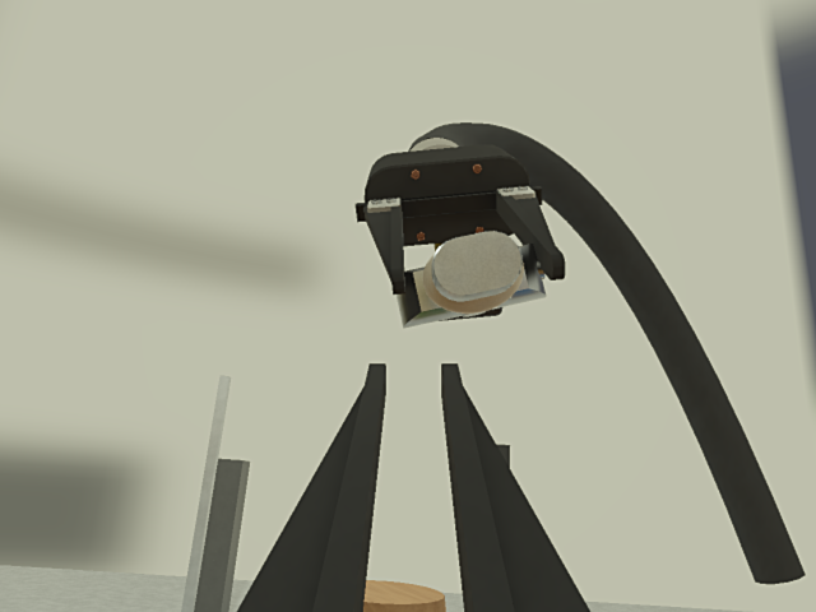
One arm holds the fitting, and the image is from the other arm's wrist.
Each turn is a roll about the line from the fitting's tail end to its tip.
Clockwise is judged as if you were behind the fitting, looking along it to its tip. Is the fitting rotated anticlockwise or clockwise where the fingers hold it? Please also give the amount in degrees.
clockwise, 7°
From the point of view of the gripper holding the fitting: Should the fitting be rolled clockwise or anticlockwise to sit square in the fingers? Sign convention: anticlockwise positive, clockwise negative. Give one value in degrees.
7
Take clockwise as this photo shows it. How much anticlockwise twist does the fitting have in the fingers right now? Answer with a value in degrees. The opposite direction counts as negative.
7
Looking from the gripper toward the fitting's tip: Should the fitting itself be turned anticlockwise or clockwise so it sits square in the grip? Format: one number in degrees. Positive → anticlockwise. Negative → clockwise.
7
